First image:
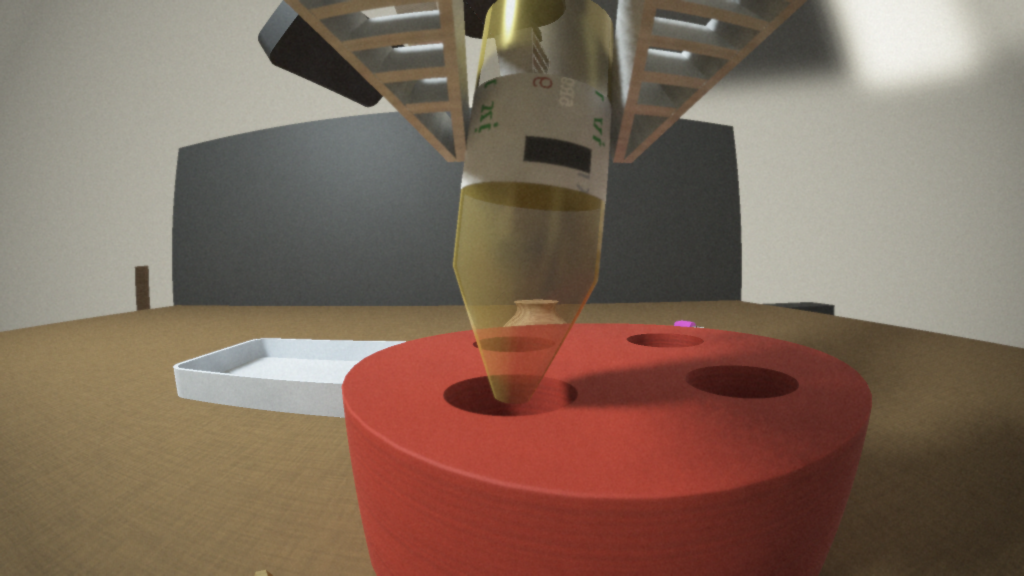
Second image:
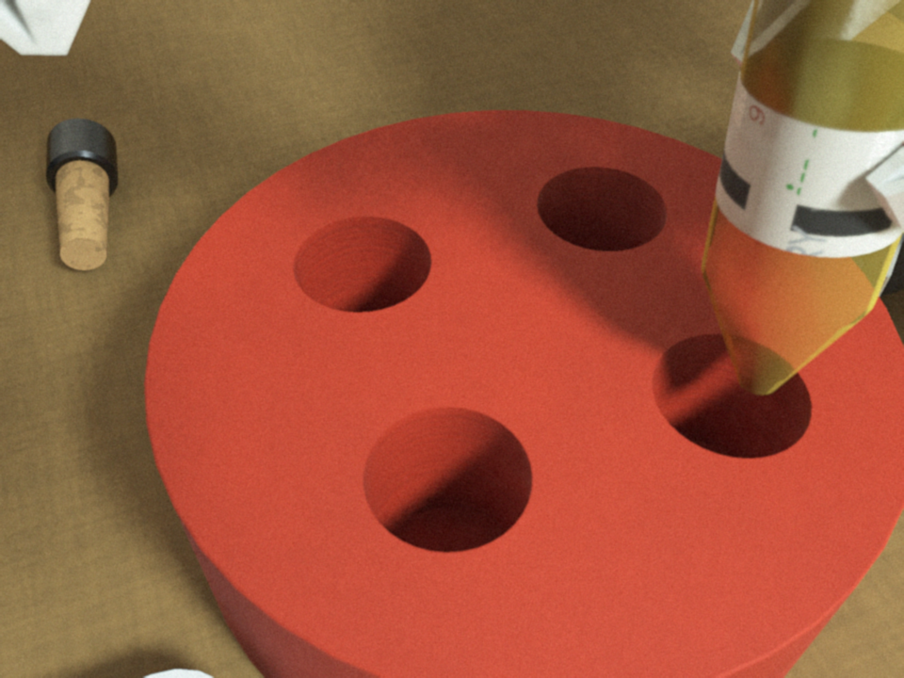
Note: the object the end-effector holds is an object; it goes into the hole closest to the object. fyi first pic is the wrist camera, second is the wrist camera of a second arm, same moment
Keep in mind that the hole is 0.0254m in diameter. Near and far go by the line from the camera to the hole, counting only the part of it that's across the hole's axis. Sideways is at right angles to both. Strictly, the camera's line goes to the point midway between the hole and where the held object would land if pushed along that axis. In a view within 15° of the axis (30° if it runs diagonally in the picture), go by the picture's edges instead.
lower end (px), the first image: (512, 398)
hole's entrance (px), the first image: (510, 392)
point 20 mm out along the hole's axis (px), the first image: (509, 285)
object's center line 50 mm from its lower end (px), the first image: (541, 116)
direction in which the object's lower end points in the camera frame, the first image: [-0.10, 0.99, 0.05]
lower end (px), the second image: (757, 381)
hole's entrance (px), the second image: (731, 392)
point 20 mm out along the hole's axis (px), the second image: (765, 307)
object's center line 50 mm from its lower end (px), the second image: (838, 98)
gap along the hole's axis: 0 mm
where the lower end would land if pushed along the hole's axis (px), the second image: (756, 383)
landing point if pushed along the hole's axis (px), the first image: (512, 400)
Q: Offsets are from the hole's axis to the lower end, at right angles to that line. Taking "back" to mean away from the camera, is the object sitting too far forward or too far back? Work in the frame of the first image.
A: too far forward
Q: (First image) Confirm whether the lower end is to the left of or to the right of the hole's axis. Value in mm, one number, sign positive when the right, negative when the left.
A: 0
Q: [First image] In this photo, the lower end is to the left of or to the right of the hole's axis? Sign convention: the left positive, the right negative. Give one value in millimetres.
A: 0
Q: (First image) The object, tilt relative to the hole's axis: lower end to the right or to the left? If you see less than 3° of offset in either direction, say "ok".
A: left
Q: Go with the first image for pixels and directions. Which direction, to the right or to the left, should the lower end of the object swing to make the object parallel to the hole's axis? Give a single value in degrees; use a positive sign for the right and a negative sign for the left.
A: 6
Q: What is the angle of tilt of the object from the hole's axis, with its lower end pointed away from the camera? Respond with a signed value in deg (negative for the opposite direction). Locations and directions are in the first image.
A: 0
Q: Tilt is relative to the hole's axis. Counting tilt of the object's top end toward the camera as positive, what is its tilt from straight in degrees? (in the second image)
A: -4°
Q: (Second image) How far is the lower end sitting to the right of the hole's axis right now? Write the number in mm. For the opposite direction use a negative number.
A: 3
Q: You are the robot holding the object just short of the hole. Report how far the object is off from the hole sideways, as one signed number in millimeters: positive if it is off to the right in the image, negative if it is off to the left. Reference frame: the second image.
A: +3 mm
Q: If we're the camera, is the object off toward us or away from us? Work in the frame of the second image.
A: away from us
